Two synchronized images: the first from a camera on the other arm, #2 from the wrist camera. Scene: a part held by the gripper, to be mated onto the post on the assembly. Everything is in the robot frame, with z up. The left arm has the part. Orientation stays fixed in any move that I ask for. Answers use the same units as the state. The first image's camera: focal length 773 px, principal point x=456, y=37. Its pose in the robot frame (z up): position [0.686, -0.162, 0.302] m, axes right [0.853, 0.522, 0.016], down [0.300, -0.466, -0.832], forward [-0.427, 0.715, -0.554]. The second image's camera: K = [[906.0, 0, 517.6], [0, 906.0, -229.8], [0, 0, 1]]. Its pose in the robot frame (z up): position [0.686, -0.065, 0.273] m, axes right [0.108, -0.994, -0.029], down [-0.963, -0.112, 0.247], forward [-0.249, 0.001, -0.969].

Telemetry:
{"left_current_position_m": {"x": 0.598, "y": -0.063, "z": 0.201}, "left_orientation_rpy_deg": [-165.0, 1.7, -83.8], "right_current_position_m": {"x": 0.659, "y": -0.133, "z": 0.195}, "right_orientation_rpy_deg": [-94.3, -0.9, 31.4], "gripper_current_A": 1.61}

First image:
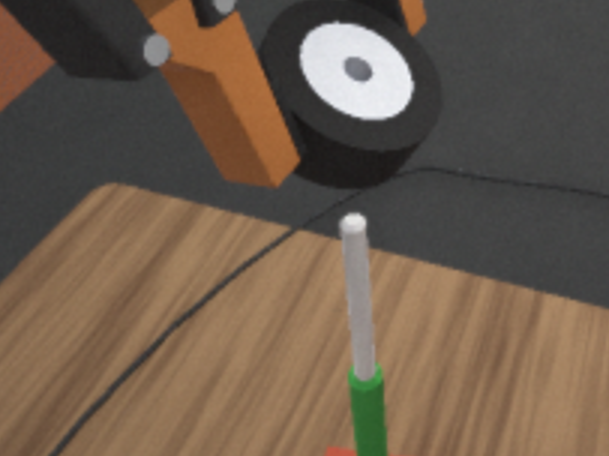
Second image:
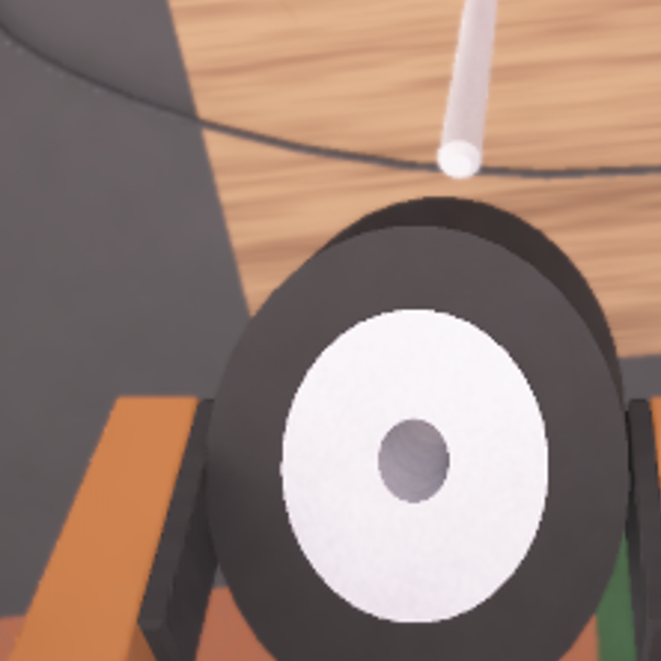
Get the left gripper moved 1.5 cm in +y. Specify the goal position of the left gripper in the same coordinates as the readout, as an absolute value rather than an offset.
{"x": 0.598, "y": -0.048, "z": 0.201}
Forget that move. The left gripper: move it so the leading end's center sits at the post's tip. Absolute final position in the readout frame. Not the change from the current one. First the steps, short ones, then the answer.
Now at {"x": 0.598, "y": -0.063, "z": 0.201}
Move by {"x": 0.003, "y": 0.001, "z": -0.033}
x: 0.598 + 0.003 = 0.601
y: -0.063 + 0.001 = -0.062
z: 0.201 - 0.033 = 0.168
Answer: {"x": 0.601, "y": -0.062, "z": 0.168}
